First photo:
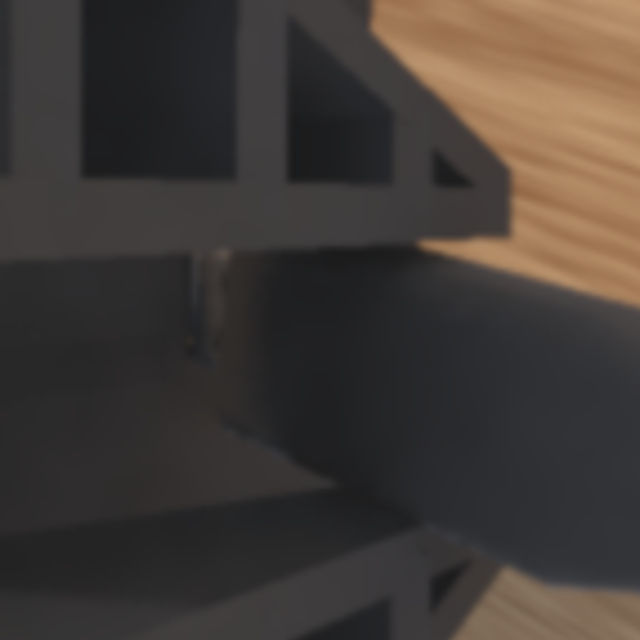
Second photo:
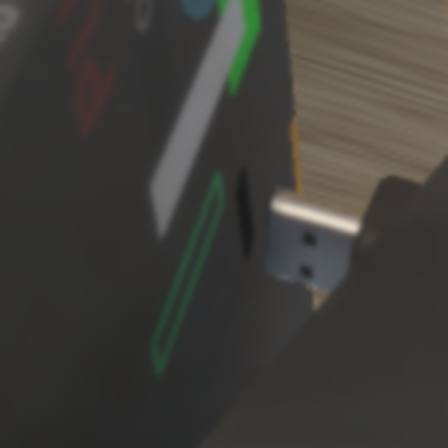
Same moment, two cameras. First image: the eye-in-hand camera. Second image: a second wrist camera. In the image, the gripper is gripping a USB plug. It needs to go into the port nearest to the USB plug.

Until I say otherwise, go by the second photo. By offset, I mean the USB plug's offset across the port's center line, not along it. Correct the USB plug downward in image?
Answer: No
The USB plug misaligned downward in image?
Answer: Yes
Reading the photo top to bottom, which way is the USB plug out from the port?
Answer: Toward the bottom
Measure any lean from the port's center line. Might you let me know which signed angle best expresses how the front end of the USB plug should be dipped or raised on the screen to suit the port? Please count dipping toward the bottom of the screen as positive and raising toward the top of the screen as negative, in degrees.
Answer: +10°
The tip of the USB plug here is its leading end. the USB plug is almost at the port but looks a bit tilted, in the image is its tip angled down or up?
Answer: its tip is angled up.
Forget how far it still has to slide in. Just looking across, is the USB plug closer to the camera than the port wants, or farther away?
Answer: closer
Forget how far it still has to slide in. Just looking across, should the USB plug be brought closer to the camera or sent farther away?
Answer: farther away
